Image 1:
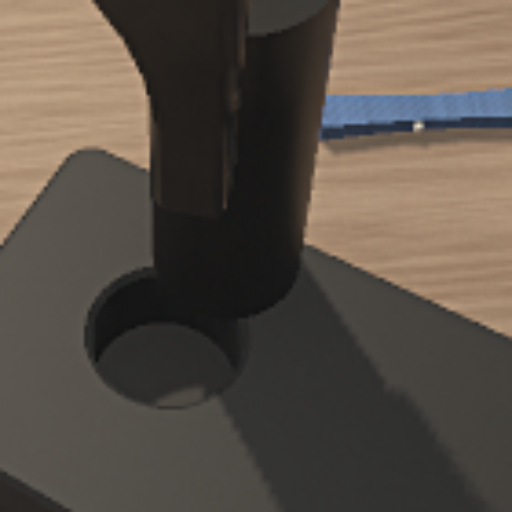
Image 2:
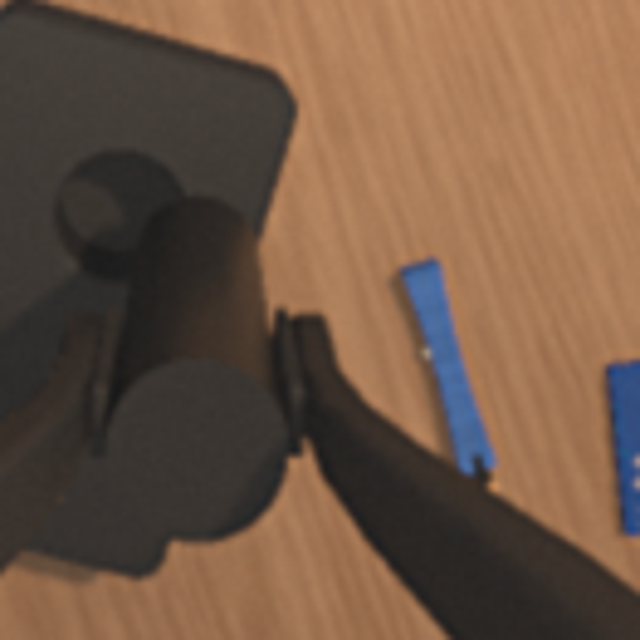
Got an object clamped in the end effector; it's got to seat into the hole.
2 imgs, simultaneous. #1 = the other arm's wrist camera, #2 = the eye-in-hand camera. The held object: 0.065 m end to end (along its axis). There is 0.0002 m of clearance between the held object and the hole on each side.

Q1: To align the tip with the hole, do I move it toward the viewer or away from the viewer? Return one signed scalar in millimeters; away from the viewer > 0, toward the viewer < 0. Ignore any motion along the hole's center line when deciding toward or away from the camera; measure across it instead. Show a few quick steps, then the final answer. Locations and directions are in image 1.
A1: Image 1: tip at [225, 254], hole at [166, 335]
Image 2: tip at [197, 258], hole at [119, 218]
Let g be the gap along the axis, d the offset away from image 1's camera, and s the offset to the right in image 1
s ≈ 7.5 mm
In image 1 it looks 12.1 mm out along the axis: 0.49 g + 0.87 d - 0.03 s = 12.1
In image 2 it looks 13.3 mm across the axis (right is positive): 0.99 d + 0.17 s = 13.3
Solving: g = 3.6 mm, d = 12.1 mm
=> -12.1
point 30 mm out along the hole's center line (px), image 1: [171, 219]
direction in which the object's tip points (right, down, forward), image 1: [0.15, 0.53, 0.83]
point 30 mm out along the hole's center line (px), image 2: [117, 285]
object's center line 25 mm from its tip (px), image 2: [197, 316]
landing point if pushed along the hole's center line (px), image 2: [196, 251]
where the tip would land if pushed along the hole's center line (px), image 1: [224, 267]
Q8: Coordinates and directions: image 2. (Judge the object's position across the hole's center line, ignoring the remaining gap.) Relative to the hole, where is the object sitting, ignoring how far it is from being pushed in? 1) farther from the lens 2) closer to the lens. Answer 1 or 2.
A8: 1
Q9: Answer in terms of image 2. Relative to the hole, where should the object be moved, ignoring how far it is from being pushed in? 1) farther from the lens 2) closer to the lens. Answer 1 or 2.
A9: 2
